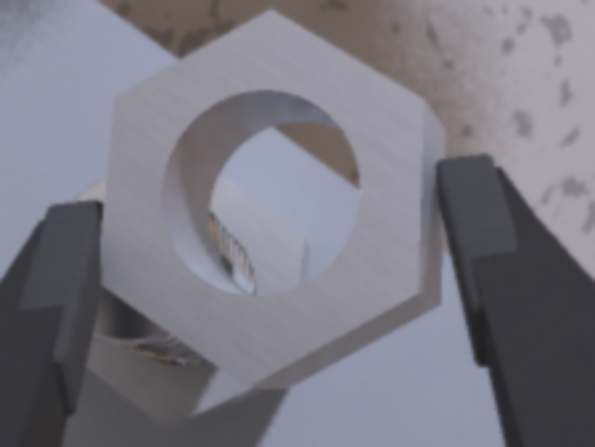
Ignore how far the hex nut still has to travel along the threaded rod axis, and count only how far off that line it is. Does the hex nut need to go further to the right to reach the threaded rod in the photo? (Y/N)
N

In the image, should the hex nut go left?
Yes

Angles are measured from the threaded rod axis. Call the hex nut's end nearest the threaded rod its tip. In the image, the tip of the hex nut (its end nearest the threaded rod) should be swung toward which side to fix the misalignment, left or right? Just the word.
left

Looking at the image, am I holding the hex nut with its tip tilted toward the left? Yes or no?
No

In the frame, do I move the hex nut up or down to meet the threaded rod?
down

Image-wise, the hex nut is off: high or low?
High
